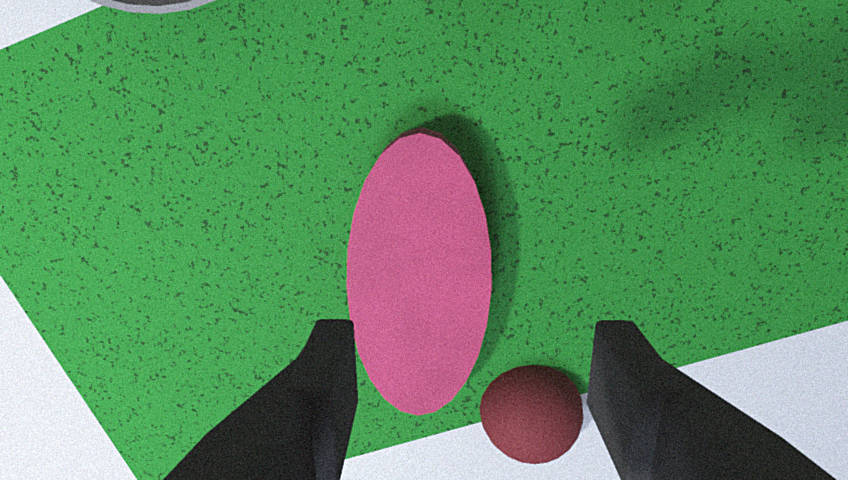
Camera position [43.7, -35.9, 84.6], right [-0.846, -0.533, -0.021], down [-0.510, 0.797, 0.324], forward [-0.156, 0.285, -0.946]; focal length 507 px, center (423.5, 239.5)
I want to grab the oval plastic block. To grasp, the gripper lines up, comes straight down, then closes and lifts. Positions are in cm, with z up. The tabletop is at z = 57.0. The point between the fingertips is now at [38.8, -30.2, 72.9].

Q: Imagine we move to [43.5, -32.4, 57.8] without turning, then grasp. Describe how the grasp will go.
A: It slips out as the fingers close.
